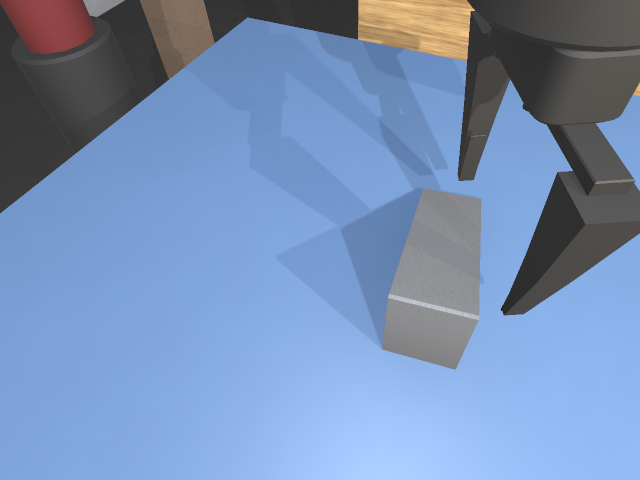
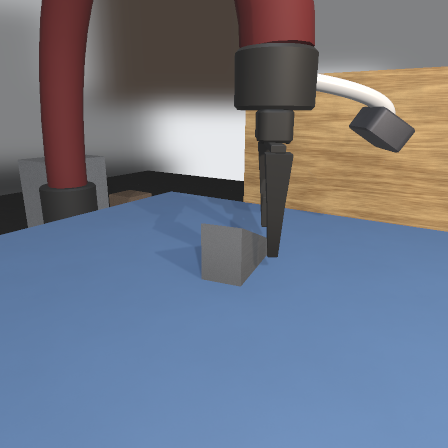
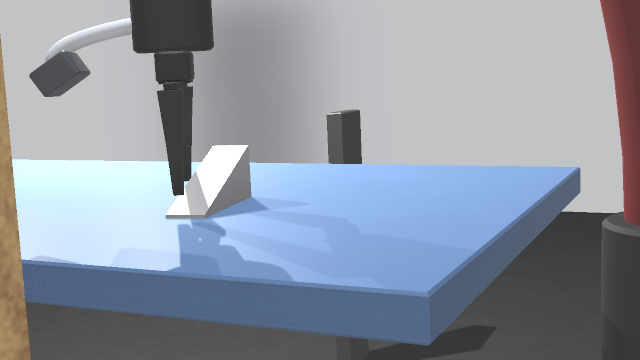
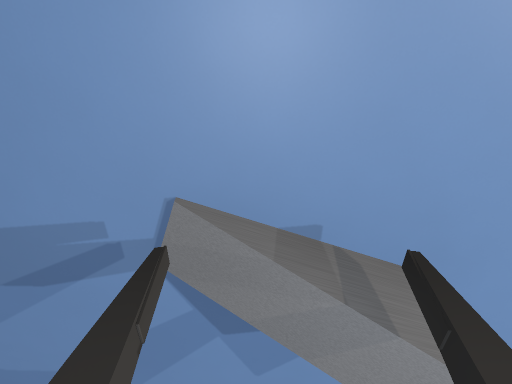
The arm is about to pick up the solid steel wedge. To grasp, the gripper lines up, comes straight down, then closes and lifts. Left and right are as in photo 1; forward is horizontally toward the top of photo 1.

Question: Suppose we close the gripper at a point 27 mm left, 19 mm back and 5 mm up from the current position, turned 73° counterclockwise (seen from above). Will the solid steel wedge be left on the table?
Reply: No.
